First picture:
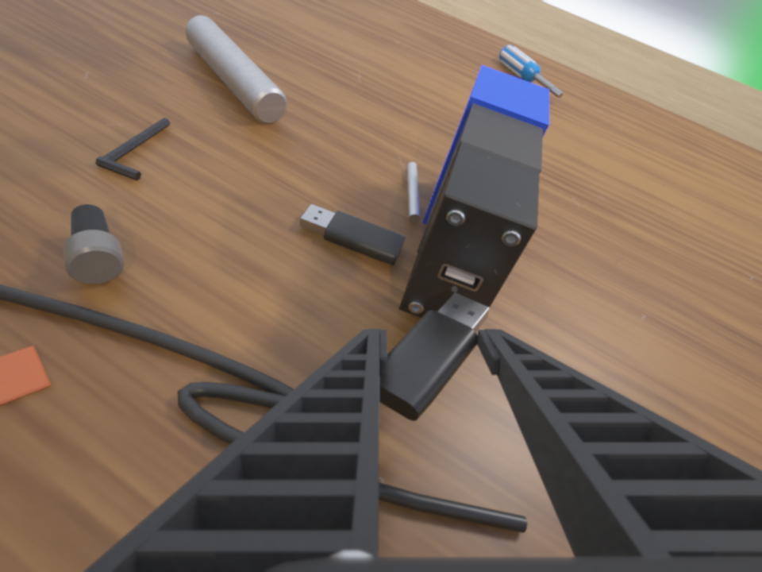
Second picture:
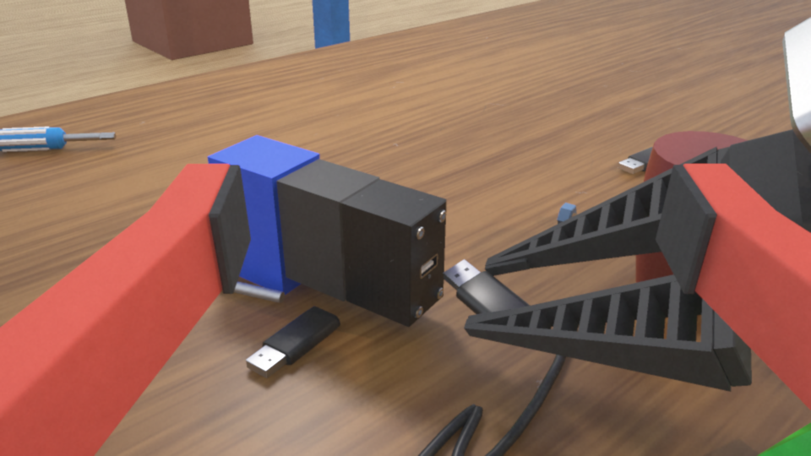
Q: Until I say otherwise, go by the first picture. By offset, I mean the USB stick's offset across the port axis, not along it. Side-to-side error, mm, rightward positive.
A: 5.1 mm

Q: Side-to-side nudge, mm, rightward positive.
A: -5.1 mm

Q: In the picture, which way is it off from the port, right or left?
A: right

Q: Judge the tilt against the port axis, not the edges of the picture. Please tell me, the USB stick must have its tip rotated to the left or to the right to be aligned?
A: To the left.

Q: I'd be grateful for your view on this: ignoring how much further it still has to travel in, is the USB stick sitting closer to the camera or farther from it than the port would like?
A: farther

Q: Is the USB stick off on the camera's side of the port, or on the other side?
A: the other side

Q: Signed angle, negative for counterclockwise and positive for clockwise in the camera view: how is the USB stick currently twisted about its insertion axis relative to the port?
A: -15°

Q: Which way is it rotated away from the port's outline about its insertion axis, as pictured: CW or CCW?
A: CCW
